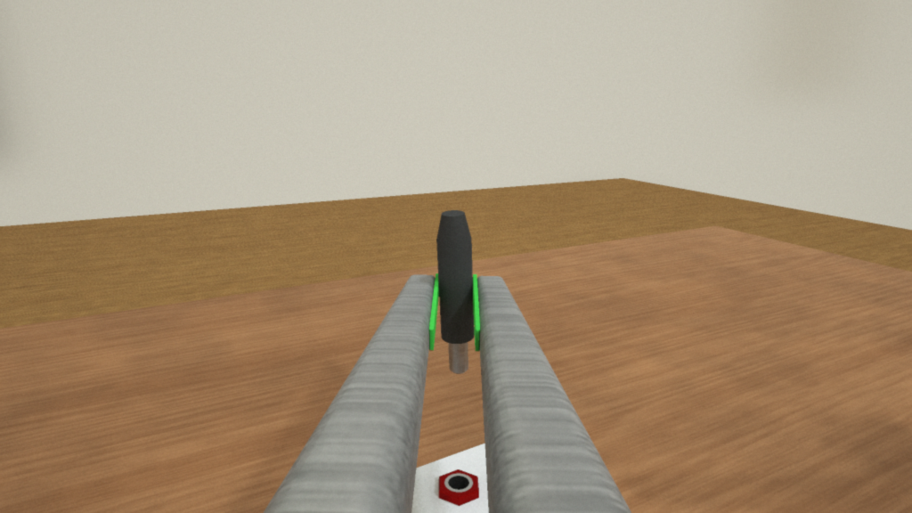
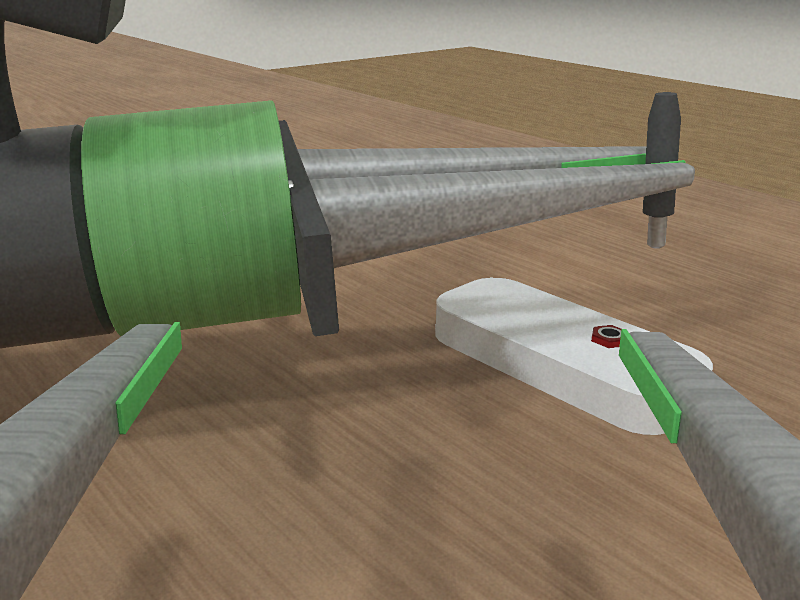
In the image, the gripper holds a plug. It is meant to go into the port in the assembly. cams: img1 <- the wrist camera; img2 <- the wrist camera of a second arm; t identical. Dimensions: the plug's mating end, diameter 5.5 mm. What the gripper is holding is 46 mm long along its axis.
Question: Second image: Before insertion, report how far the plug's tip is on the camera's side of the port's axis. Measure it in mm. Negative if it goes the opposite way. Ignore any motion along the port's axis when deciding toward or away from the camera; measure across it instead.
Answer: -6.0
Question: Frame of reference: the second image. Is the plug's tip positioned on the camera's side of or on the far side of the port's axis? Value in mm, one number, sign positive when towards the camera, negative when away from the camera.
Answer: -6.0
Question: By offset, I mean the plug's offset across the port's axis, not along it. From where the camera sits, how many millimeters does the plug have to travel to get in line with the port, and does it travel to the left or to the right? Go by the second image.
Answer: 10.0 mm, to the left
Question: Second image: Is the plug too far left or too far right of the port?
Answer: right
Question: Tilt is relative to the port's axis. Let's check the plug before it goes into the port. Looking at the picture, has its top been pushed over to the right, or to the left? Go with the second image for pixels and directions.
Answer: Left
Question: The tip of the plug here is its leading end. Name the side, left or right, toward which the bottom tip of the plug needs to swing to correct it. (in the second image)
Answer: left
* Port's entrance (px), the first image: [458, 482]
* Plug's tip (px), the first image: [459, 370]
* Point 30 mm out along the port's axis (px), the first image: [459, 386]
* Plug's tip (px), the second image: [656, 246]
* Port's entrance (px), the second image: [610, 332]
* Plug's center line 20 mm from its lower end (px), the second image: [660, 183]
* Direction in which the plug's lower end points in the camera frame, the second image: [0.06, 0.92, 0.39]
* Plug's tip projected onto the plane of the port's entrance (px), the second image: [643, 329]
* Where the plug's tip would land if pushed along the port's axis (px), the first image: [457, 456]
